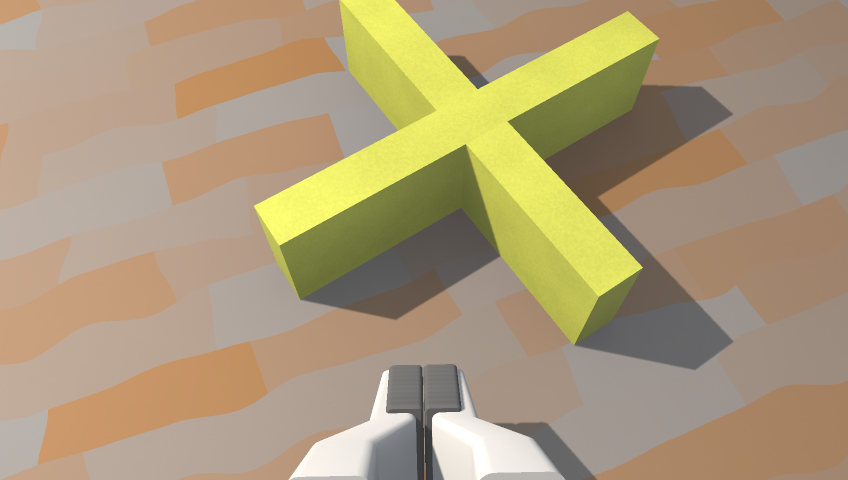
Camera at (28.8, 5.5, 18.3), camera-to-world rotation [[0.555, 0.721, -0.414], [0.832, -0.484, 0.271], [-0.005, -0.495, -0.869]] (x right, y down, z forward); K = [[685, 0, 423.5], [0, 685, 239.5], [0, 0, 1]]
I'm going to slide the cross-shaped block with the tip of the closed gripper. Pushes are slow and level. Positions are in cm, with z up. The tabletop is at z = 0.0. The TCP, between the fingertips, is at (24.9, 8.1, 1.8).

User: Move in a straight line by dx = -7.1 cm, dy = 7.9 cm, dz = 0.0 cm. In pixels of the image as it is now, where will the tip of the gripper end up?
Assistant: (507, 86)

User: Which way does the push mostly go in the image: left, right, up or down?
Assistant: up

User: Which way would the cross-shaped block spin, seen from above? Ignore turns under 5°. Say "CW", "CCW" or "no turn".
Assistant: CCW
